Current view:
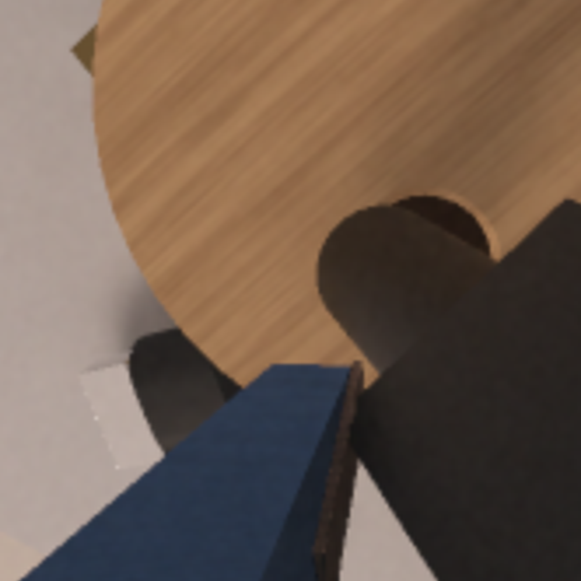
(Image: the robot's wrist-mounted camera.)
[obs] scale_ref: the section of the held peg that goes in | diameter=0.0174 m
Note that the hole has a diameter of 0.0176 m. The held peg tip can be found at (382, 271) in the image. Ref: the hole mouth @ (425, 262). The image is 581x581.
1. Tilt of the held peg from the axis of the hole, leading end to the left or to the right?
Left
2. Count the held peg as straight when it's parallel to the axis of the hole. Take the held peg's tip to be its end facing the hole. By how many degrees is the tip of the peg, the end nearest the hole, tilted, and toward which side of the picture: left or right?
20° to the left
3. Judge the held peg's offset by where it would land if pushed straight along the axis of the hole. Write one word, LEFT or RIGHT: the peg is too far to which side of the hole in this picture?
LEFT
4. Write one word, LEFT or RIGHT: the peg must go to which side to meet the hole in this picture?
RIGHT
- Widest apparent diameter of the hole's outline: 132 px
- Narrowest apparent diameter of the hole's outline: 128 px
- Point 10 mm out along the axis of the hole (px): (418, 278)
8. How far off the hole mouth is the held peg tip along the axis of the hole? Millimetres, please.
Hard to tell when looking along the axis: roughly 2 to 19 mm. A side view would settle it.
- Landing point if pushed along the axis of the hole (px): (387, 262)
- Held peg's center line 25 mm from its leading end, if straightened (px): (355, 320)
